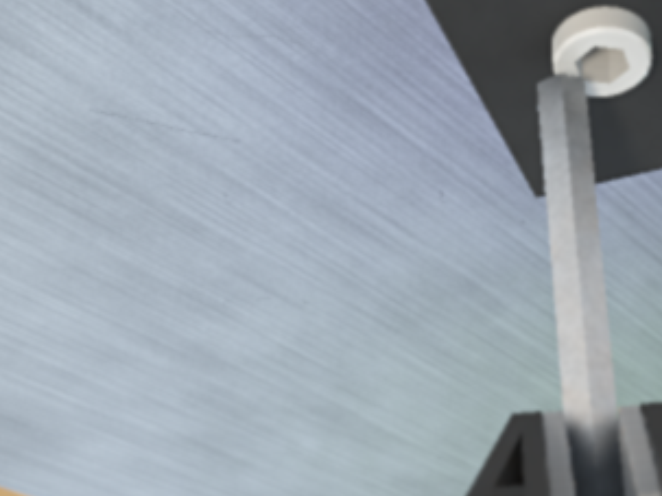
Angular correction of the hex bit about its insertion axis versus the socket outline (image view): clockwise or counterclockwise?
counterclockwise

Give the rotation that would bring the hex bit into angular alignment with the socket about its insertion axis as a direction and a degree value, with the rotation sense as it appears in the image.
anticlockwise 16 deg

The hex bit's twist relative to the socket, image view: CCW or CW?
CW

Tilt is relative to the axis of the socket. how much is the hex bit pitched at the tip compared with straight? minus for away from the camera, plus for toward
+5°

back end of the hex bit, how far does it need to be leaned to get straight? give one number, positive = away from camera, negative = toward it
-5°

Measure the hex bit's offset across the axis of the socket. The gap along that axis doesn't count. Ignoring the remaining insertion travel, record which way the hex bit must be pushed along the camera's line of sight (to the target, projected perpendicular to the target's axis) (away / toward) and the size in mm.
Toward, 1.4 mm

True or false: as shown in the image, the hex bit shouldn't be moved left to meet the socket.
True

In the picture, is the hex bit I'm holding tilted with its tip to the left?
Yes
